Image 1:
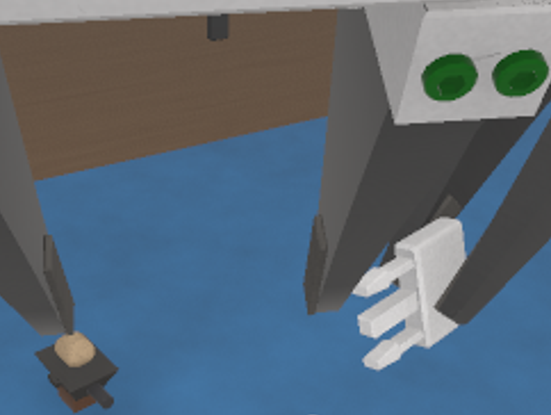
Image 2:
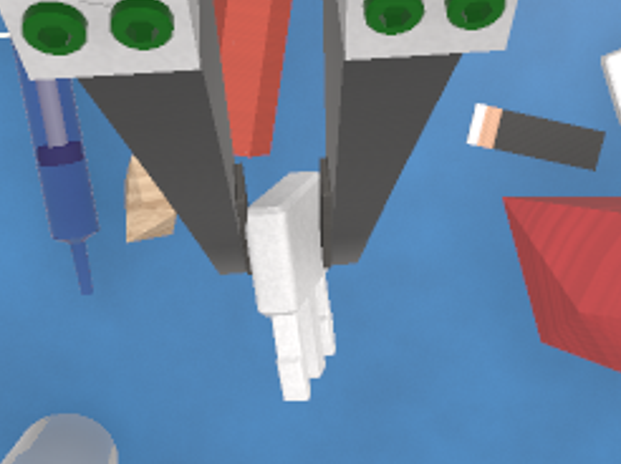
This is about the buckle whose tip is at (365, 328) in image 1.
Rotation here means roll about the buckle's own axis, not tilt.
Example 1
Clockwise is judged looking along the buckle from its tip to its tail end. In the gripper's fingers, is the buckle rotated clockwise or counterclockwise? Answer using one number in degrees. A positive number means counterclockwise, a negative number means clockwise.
+17.9
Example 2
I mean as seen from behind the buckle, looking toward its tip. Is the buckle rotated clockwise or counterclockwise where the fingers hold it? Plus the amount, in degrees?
clockwise, 17.9°
